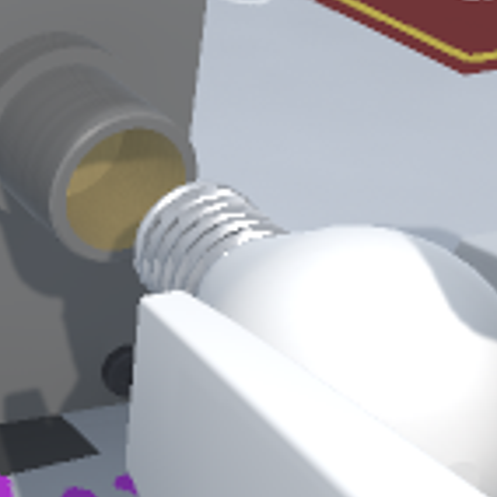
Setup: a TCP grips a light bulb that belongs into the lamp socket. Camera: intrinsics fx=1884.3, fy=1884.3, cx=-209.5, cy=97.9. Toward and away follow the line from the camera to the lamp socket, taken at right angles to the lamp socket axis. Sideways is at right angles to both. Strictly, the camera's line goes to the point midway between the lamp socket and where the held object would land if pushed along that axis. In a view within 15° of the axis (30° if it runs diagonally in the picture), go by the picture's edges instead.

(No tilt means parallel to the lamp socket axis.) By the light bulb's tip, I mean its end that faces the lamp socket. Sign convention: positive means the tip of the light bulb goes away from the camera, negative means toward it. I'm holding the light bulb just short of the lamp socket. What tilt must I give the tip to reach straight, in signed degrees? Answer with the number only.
-2

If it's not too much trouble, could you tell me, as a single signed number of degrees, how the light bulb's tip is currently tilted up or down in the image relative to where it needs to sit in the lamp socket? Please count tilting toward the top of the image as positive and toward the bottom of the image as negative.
+2°

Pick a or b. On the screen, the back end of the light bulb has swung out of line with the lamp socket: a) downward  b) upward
a

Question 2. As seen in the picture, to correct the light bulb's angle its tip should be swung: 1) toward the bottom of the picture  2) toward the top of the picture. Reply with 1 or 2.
1

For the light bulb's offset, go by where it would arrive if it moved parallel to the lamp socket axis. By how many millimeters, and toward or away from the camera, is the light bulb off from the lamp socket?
2.5 mm away from the camera.
